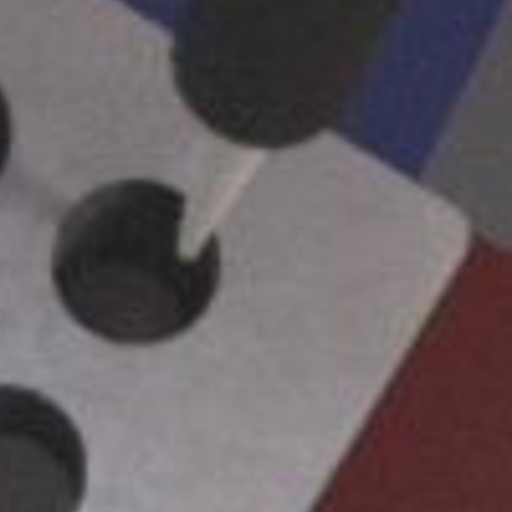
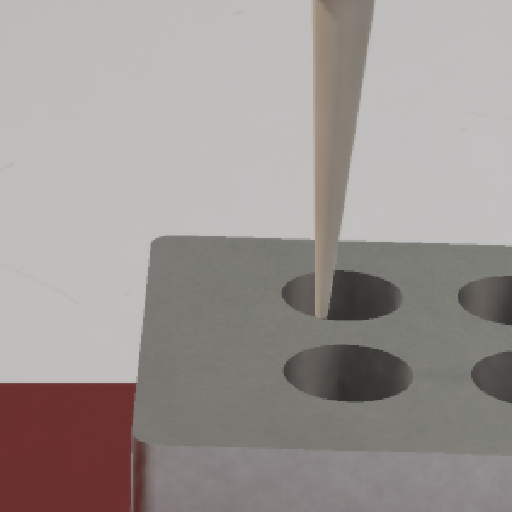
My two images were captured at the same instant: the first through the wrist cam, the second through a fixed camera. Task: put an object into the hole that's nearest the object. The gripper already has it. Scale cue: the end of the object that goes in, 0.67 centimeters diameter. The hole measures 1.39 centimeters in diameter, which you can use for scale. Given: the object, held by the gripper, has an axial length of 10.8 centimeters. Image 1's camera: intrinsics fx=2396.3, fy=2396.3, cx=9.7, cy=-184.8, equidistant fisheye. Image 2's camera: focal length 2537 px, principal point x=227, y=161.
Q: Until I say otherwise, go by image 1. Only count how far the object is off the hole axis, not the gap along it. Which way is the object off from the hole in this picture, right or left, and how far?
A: Right, 3.6 mm

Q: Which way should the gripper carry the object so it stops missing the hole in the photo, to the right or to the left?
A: It should carry it to the left.

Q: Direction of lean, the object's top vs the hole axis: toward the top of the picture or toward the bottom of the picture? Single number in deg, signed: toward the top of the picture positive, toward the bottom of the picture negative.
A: 6

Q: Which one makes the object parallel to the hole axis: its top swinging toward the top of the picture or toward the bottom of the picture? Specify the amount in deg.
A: 6 degrees down

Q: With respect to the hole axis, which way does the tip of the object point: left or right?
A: Left

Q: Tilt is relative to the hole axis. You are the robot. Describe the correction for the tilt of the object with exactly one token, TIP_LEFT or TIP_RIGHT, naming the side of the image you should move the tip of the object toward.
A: TIP_RIGHT
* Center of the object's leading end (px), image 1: x=187, y=249
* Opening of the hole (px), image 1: x=136, y=261
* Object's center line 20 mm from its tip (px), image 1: x=220, y=168
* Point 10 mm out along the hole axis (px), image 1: x=142, y=238
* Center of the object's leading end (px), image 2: x=321, y=315
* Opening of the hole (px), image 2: x=348, y=372
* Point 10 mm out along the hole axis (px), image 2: x=352, y=286
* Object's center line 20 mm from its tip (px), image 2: x=333, y=145
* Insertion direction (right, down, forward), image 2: [-0.03, 0.93, 0.36]
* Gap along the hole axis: 7.4 mm
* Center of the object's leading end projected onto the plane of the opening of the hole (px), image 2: x=318, y=378
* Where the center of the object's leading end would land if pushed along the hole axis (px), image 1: x=180, y=266

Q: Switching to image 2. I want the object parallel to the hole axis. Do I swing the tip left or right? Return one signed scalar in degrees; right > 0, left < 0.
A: 1

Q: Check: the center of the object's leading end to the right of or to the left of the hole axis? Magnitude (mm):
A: 3.1 mm left

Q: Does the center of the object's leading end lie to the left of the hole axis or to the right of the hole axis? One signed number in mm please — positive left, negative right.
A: 3.1
